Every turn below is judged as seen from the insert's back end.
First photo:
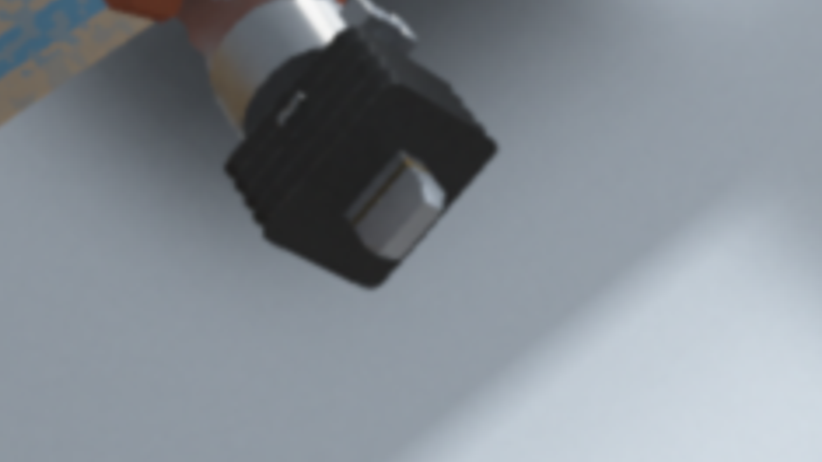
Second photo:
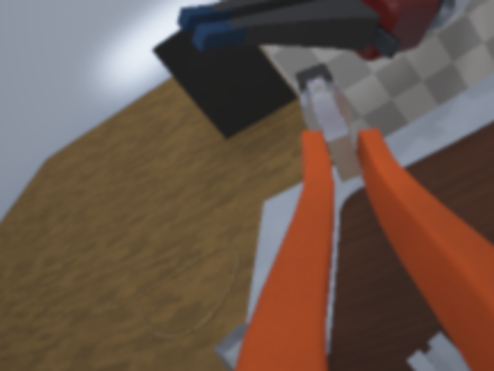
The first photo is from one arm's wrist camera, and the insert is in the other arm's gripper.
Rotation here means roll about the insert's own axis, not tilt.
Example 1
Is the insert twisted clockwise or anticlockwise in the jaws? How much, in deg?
20° anticlockwise

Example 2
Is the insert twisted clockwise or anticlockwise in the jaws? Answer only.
anticlockwise

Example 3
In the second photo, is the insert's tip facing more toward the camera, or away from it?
away
